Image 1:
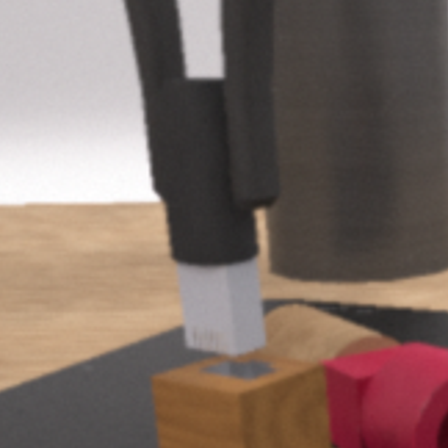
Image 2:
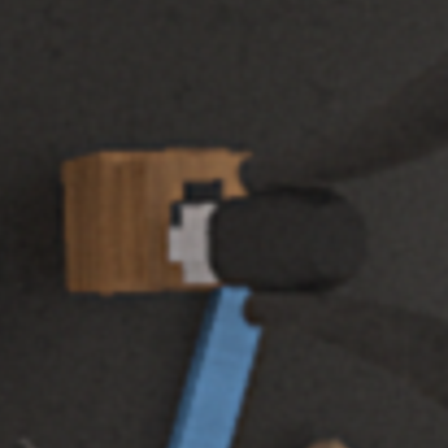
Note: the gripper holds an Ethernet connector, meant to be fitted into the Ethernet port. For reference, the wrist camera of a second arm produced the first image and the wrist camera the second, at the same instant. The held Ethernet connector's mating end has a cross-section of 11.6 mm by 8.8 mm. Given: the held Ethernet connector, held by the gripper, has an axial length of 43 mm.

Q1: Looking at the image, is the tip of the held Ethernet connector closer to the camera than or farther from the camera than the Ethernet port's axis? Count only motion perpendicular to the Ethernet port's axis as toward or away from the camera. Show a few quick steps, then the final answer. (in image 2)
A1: Image 2: leading end at (201, 243), Ethernet port at (203, 217)
Image 1: leading end at (226, 347), Ethernet port at (238, 370)
Let g be the gap along the axis, d the offset away from image 2's camera, and s the offset downward in image 2
s ≈ 4.2 mm
In image 2 it looks -0.7 mm out along the axis: 0.38 g + 0.93 d - 0.02 s = -0.7
In image 1 it looks 4.0 mm out along the axis: 0.97 g - 0.18 d + 0.19 s = 4.0
Solving: g = 3.0 mm, d = -1.9 mm
Answer: closer

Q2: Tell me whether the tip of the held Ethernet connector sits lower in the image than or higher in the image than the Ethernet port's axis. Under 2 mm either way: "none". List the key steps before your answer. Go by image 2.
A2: Leading end at (201, 243), Ethernet port at (203, 217)
Gap along the axis ≈ 3.0 mm
Pushed straight in, it lands at (194, 244)
Its miss has a component of 26.1 px down in the image
Scale that way ≈ 6.26 px/mm
Offset = 26.1 / 6.26 = 4.2 mm
Answer: lower
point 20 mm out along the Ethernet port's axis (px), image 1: (226, 249)
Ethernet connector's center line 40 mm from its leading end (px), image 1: (197, 101)
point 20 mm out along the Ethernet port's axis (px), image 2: (256, 212)
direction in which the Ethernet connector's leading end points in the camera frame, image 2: [-0.24, -0.01, 0.97]
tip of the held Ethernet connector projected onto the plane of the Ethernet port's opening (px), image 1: (228, 364)

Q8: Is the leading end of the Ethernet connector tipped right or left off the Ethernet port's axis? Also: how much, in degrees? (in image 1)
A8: right, 1°
